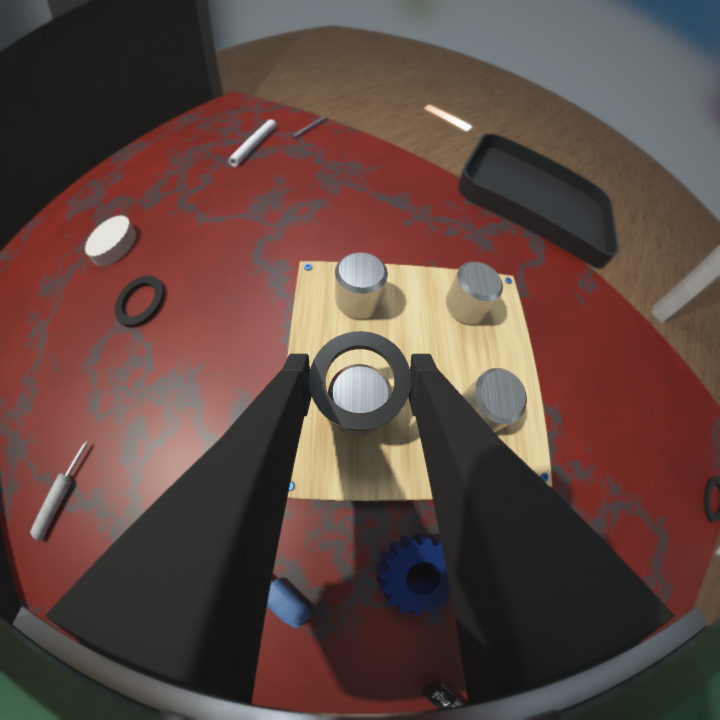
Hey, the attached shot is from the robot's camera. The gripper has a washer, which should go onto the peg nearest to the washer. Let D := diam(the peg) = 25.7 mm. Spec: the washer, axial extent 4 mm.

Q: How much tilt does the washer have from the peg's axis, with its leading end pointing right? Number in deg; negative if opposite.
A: 2
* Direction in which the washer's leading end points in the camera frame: [0.00, 0.33, 0.94]

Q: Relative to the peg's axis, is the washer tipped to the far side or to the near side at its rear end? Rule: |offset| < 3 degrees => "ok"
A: Near side

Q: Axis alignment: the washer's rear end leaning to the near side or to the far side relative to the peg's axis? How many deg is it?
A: Near side, 5 degrees
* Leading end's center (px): (360, 381)
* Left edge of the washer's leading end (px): (311, 373)
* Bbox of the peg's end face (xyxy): [332, 366, 388, 418]
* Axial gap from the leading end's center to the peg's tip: 4.0 mm
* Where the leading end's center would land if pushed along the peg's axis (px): (359, 384)

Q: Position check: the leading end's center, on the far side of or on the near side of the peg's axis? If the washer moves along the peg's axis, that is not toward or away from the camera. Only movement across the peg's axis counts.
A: Far side

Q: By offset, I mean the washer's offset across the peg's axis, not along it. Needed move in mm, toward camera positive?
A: 2.9 mm
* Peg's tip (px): (360, 392)
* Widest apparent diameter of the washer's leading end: 99 px
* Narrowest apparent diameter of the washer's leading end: 95 px
